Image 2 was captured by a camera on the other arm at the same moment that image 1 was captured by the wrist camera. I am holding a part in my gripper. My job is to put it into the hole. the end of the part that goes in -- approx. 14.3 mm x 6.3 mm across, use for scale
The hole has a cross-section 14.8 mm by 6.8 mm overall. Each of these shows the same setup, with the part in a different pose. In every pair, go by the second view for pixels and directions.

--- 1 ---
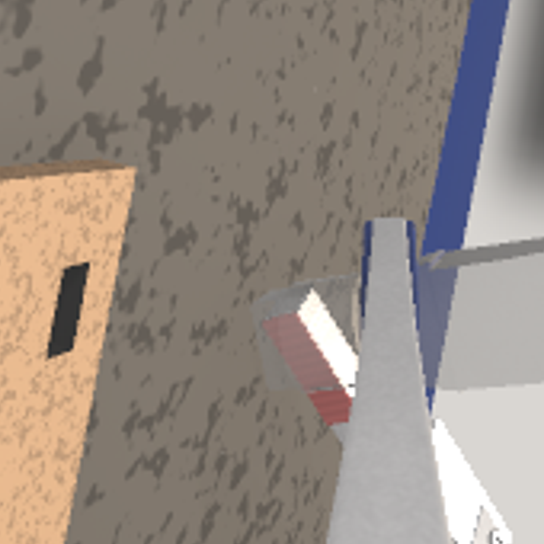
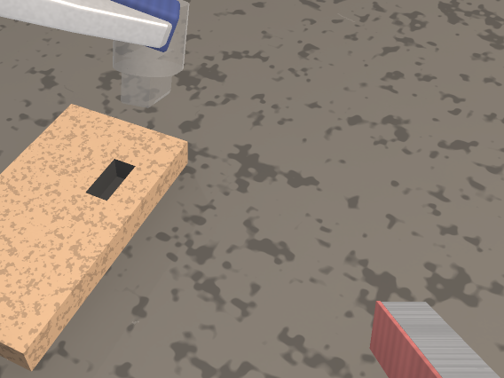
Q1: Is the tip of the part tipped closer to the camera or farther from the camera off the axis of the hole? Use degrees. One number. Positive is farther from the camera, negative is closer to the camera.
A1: -19.5

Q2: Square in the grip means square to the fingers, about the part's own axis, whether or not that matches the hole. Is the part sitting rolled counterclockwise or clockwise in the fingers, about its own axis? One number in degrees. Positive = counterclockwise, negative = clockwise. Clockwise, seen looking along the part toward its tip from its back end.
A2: -17.7

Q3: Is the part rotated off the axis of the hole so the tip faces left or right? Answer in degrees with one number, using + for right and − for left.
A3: -8.8
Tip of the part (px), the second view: (146, 98)
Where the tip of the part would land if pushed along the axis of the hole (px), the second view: (153, 195)
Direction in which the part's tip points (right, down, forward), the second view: [-0.08, 0.85, 0.53]

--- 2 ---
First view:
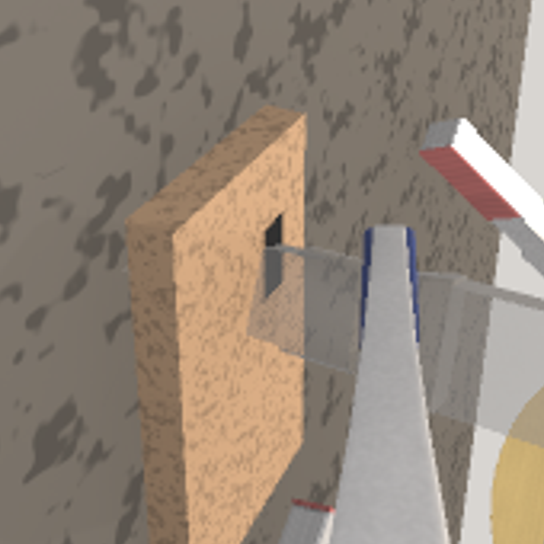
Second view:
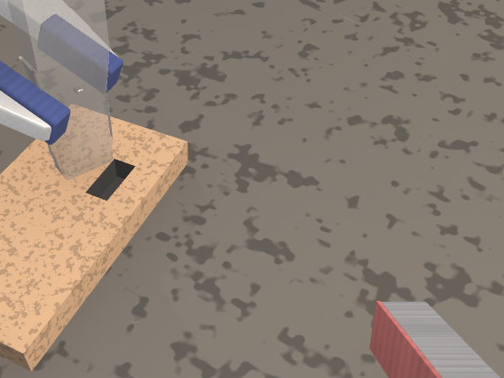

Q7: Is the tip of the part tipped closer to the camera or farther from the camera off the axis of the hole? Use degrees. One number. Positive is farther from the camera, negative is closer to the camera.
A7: -2.4

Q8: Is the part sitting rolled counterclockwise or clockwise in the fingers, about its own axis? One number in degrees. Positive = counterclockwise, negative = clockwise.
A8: -28.3

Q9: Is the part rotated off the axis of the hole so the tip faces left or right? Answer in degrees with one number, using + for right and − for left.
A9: -0.9
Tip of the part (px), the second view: (84, 164)
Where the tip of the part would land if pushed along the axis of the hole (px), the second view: (86, 171)
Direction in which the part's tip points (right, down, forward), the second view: [0.02, 0.65, 0.76]

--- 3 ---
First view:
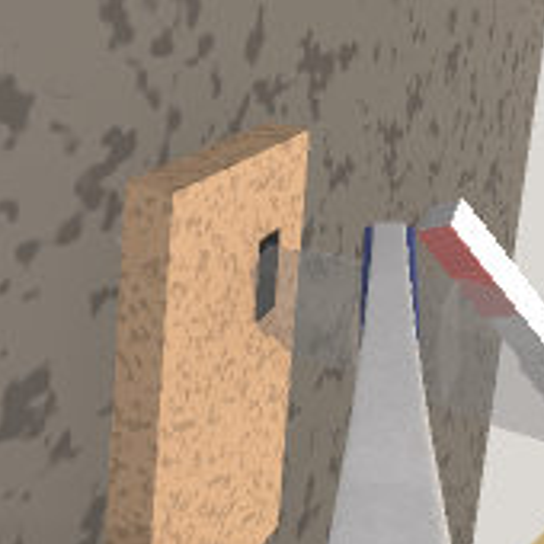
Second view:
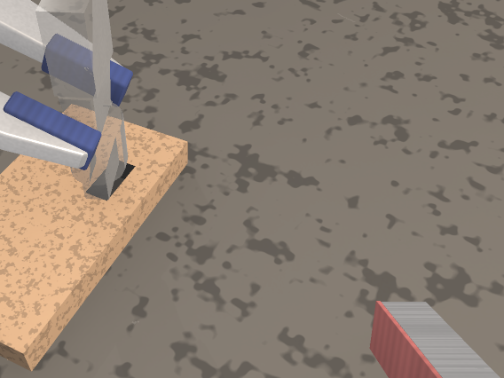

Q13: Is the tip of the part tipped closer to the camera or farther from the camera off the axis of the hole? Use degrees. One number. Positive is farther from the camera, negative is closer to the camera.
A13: 0.0

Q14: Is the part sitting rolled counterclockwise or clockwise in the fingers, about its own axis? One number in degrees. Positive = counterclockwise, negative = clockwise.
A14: +7.5

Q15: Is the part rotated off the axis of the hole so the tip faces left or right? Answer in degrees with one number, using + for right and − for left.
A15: 0.0
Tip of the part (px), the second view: (102, 181)
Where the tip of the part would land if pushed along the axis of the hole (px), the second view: (102, 181)
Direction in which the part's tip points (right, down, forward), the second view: [0.03, 0.61, 0.79]
